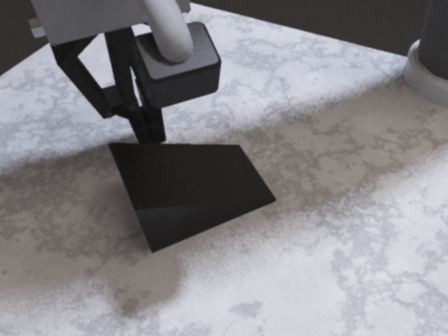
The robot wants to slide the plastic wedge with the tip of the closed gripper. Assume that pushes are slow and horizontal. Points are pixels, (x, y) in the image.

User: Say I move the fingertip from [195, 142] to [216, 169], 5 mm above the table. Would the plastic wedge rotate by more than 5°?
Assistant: Yes
